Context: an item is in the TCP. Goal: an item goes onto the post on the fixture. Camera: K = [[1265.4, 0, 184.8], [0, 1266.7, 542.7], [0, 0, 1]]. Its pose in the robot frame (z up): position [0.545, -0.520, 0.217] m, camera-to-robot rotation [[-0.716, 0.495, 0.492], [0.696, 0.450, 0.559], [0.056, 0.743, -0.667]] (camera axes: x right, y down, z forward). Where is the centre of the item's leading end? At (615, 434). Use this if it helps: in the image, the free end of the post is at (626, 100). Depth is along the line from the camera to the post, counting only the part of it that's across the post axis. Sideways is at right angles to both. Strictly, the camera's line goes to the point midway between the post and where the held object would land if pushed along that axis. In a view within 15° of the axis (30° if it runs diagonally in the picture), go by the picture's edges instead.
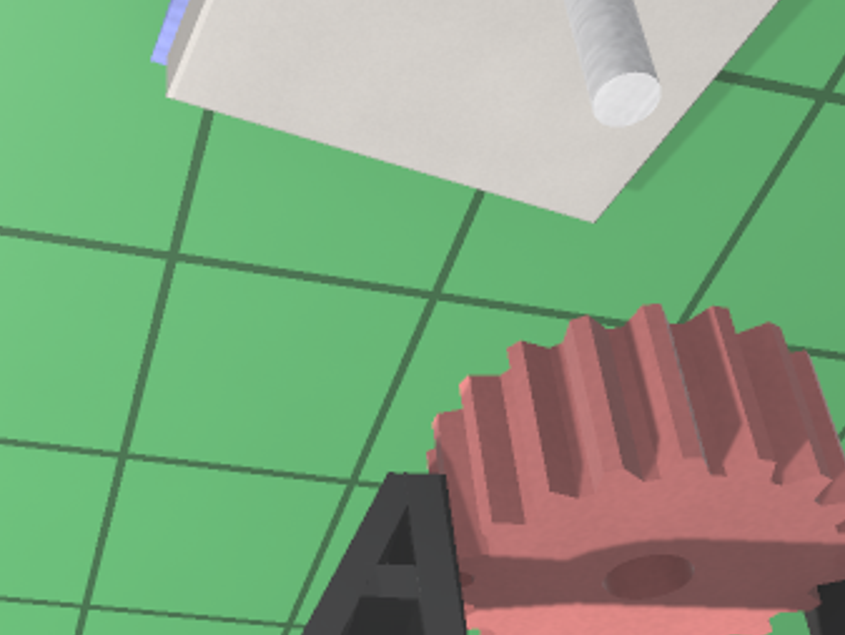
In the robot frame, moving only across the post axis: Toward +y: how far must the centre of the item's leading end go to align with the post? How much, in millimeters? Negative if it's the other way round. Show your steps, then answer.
Move to the right ≈ 9.3 mm, along [-0.94, 0.32, 0.12]
Move away from the viewer ≈ -2.5 mm, along [0.31, 0.94, -0.12]
y: 9.3 × 0.32 + -2.5 × 0.94 = 0.6 mm
Answer: 0.6
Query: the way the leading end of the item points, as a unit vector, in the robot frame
[-0.15, -0.08, -0.99]
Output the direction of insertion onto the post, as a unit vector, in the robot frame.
[-0.15, -0.08, -0.99]
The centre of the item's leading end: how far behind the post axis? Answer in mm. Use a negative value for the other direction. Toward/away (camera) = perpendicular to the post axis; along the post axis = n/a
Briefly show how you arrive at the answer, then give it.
Leading end at (615, 434), post at (626, 100)
Gap along the axis ≈ 43.0 mm
Pushed straight on, it lands at (549, 144)
Its miss has a component of 16.6 px away from the viewer
Scale that way ≈ 6.58 px/mm
Offset = 16.6 / 6.58 = 2.5 mm
Answer: 2.5
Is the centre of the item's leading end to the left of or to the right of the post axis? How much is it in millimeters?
9.3 mm left
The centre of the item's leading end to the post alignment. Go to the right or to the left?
Right
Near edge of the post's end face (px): (621, 74)
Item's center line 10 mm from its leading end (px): (634, 517)
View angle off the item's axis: 55 deg
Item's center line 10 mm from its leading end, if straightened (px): (634, 517)
